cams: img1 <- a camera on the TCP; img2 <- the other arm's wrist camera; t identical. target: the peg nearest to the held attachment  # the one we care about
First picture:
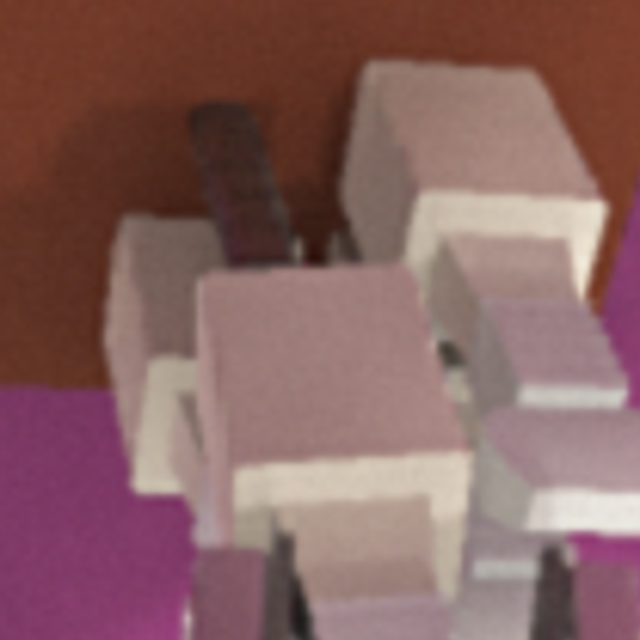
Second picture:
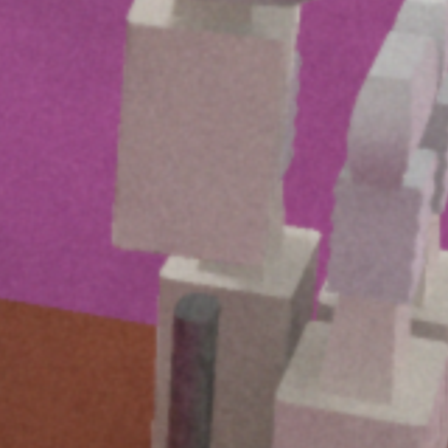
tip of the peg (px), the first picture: (269, 285)
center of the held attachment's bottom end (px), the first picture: (303, 343)
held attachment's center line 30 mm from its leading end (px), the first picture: (362, 591)
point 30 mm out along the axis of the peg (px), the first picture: (334, 502)
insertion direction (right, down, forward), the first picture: [-0.21, -0.69, 0.70]
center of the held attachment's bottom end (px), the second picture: (196, 218)
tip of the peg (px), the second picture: (196, 307)
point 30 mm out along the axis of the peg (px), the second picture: (212, 36)
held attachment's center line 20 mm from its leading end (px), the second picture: (214, 37)
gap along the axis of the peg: 0.98 cm
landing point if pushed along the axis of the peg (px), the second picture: (191, 301)
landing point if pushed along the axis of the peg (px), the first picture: (283, 278)
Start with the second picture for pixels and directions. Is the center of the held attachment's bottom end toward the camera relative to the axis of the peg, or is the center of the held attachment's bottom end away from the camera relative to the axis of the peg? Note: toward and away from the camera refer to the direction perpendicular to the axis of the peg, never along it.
away
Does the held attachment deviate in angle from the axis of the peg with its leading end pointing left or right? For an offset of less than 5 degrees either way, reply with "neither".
neither
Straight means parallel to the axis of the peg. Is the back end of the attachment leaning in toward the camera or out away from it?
toward
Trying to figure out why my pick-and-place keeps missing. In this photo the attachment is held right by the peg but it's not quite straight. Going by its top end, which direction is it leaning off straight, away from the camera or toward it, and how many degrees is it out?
Toward the camera, 2°
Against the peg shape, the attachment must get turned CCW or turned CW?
CW
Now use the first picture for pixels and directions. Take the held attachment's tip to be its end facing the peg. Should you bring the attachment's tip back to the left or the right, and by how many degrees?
The left, 2°
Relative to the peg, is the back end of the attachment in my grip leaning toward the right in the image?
No
